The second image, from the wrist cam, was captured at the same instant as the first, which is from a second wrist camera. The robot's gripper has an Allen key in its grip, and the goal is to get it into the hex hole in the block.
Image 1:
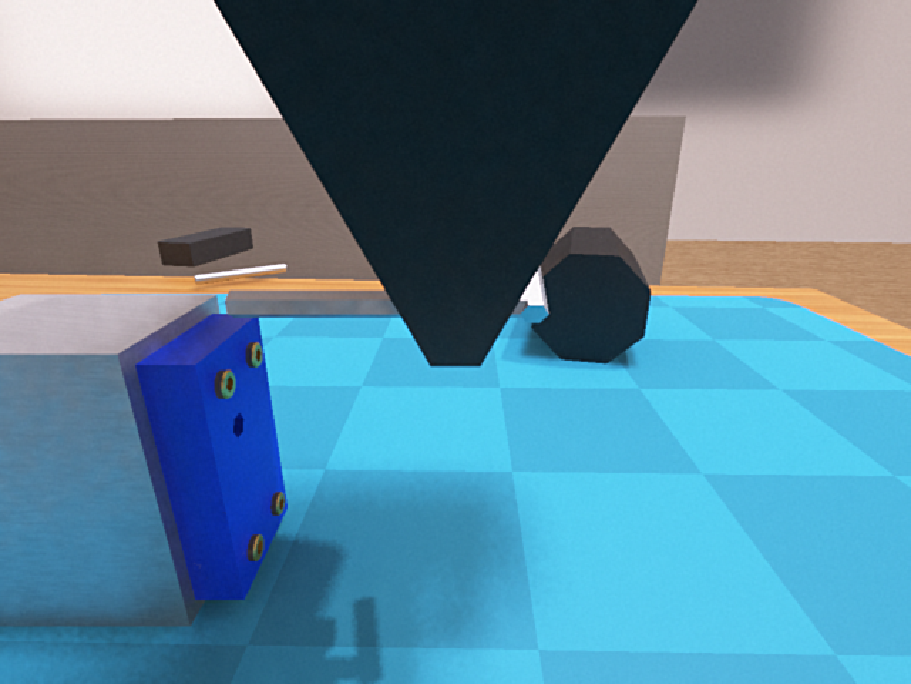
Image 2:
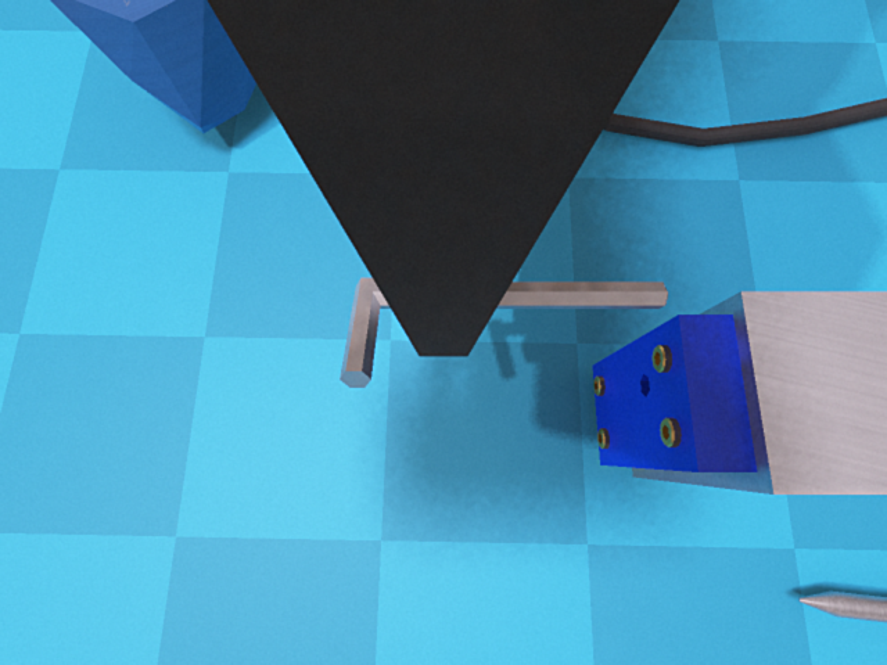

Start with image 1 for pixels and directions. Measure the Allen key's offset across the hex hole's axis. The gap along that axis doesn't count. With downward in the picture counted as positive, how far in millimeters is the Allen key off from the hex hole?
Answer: -16.8 mm
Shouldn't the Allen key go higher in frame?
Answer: No
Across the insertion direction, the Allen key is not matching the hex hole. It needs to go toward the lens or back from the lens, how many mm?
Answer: Back from the lens, 17.0 mm.
